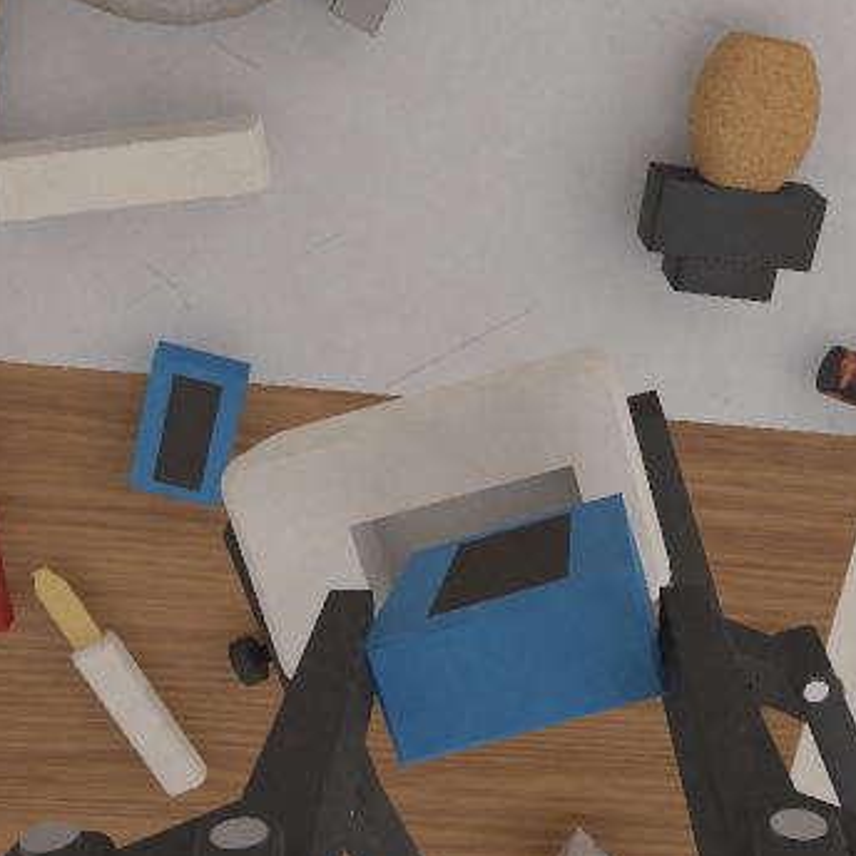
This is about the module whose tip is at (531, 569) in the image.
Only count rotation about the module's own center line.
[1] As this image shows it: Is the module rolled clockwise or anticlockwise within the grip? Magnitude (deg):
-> 16.2° anticlockwise
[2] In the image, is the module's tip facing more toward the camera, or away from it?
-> Away
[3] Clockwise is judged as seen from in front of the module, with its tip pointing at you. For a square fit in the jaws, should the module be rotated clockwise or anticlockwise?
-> Anticlockwise
